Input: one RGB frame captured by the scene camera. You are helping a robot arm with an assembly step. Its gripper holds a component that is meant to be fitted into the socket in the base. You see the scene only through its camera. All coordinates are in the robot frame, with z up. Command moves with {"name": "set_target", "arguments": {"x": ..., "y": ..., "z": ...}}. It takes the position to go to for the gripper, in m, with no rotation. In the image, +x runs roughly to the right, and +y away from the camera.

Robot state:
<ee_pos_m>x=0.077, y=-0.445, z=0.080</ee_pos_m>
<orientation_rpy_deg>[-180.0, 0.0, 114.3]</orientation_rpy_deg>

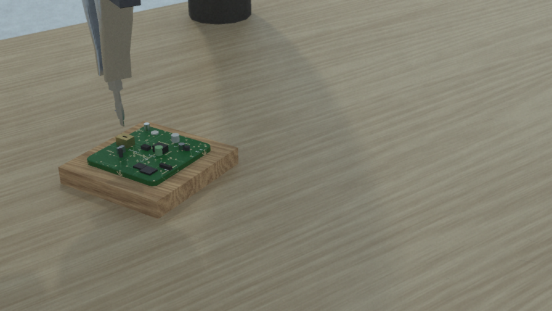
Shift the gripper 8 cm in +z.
{"name": "set_target", "arguments": {"x": 0.077, "y": -0.445, "z": 0.160}}
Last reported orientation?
[-180.0, 0.0, 114.3]
